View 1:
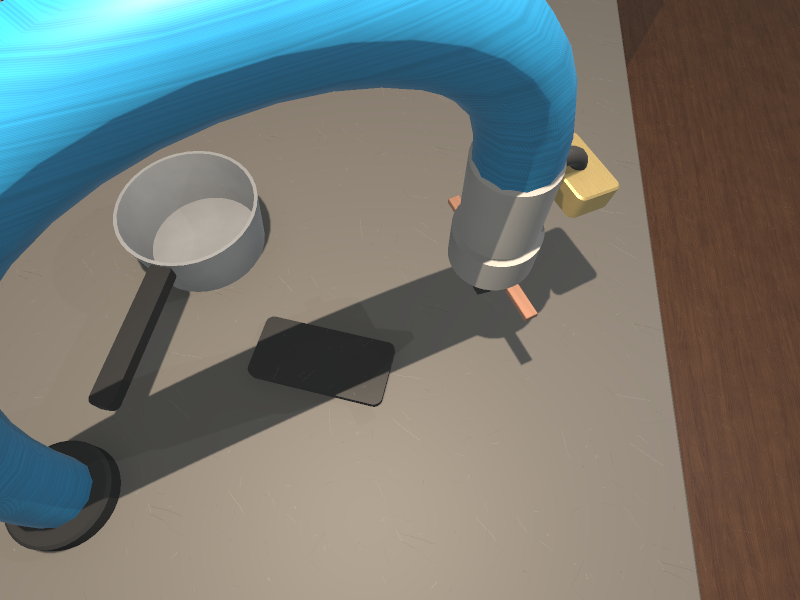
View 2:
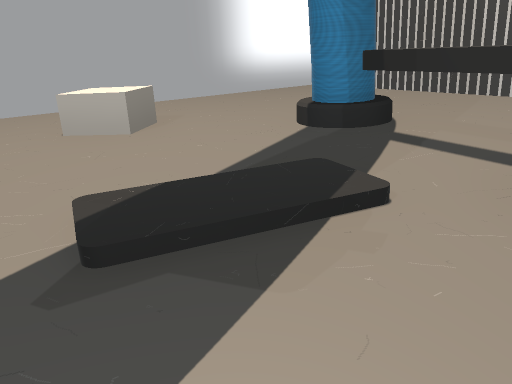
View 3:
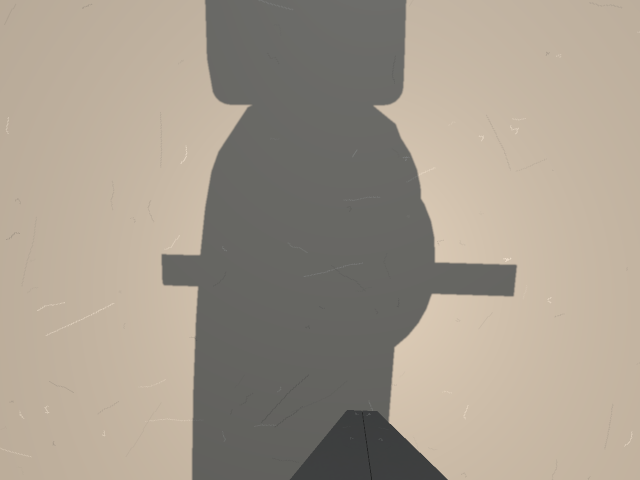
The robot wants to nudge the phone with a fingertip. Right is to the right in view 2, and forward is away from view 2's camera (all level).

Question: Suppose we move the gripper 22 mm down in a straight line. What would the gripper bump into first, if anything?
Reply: Nothing
